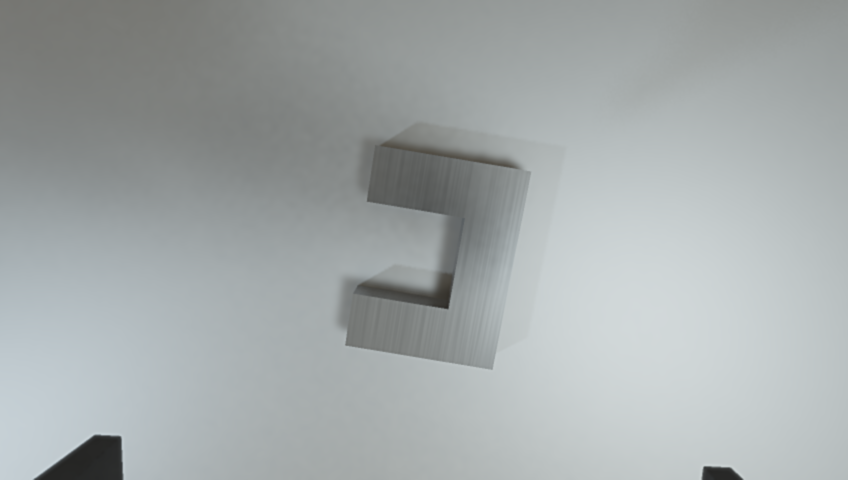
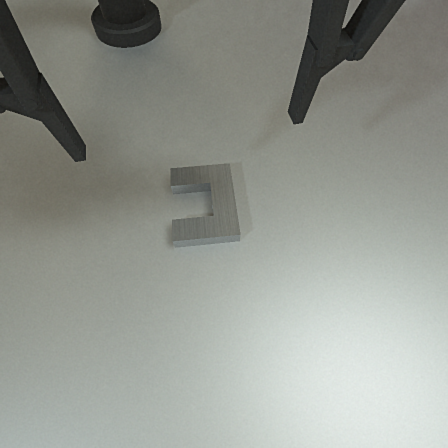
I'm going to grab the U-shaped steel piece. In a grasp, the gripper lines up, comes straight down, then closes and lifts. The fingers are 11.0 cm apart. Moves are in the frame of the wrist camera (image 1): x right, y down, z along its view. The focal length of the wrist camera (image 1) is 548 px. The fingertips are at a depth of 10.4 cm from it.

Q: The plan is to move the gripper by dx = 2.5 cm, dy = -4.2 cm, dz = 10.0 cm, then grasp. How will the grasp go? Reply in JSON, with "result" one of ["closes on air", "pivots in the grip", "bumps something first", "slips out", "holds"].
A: {"result": "holds"}

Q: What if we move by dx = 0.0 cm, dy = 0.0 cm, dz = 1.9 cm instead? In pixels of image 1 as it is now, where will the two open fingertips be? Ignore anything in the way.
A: (168, 427) and (657, 452)

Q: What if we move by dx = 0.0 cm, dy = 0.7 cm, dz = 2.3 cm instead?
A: (177, 449) and (649, 473)
